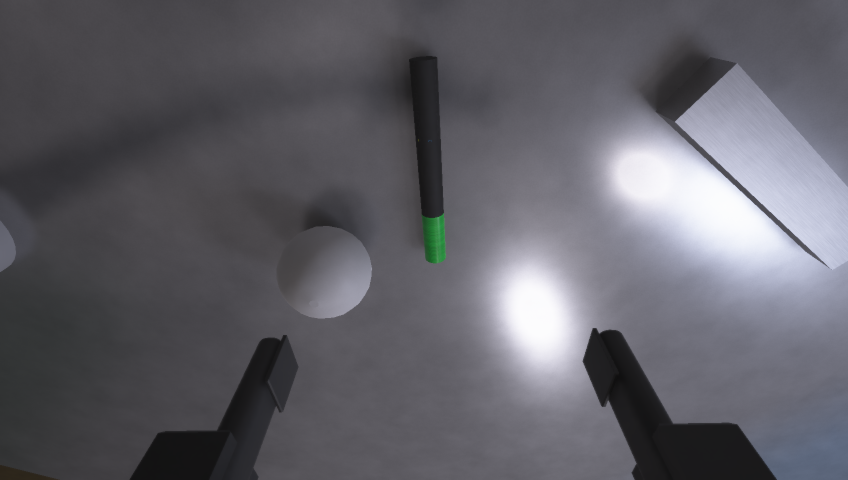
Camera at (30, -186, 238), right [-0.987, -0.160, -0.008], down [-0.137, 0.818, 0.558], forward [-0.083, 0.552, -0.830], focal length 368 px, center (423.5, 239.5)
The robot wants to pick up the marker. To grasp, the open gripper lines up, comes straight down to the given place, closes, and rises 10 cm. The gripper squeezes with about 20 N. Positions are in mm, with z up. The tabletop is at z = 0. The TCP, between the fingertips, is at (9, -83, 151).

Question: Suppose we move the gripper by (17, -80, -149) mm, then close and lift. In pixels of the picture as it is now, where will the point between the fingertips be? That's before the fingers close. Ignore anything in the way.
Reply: (427, 39)

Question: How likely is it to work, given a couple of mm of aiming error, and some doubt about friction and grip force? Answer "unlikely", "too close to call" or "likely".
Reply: too close to call

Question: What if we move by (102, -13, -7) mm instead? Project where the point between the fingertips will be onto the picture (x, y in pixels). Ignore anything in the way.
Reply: (139, 269)

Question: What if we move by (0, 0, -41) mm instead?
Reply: (436, 274)
